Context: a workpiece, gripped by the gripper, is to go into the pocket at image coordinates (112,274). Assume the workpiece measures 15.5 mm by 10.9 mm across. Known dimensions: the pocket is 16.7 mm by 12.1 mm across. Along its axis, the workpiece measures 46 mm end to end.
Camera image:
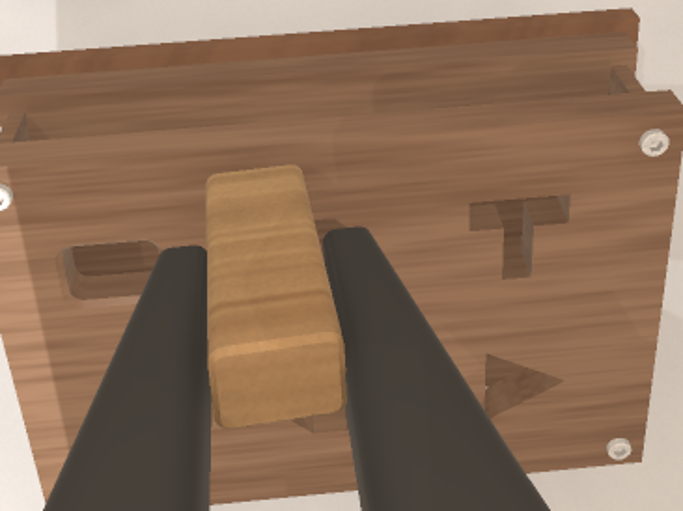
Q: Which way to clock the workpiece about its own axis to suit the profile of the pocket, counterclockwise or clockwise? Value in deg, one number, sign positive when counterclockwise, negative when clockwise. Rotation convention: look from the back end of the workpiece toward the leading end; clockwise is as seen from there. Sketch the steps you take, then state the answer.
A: Across its leading end, its midline runs from [213, 203] to [299, 192]
Matched to the pocket, that would run from [213, 203] to [299, 192]
So it's rolled about 0°
=> 0
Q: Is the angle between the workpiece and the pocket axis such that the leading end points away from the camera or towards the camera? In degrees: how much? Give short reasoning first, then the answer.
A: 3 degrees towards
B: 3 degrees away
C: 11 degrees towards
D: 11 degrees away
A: Leading end at [256, 197]
30 mm back along its center line: [269, 304]
If it were straight, that would be at [254, 339]
The difference has a component of 33.1 px towards the camera
At about 5.86 px/mm, that's 33.1 / 5.86 = 5.6 mm
Its back end leans asin(5.6 / 30) = 11° that way, so its leading end points away from the camera
=> D
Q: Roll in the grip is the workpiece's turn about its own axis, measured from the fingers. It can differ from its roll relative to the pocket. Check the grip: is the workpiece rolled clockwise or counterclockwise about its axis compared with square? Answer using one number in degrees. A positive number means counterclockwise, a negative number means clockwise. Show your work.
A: Across its leading end, its midline runs from [213, 203] to [299, 192]
Square in the fingers, that would run from [213, 203] to [299, 192]
So it's rolled about 0°
=> 0
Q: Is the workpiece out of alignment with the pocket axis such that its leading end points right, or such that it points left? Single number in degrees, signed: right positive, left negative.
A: -2
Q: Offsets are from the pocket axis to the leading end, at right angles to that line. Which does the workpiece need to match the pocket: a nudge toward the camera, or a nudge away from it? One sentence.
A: It needs a nudge away from the camera.
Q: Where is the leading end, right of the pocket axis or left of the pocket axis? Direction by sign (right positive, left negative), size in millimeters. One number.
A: +22.2
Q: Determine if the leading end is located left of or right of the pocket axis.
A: right
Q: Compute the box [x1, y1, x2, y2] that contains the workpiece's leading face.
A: [210, 166, 301, 229]
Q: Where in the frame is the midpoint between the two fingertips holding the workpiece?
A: [267, 268]
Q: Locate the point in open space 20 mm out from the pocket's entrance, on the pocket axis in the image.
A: [93, 365]
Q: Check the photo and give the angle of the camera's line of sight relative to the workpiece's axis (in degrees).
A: 27 degrees
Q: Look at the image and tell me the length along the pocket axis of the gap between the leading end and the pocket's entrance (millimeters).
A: 6.1 mm
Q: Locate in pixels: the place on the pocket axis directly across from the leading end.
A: [107, 299]
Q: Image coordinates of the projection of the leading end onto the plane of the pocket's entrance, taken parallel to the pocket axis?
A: [256, 175]
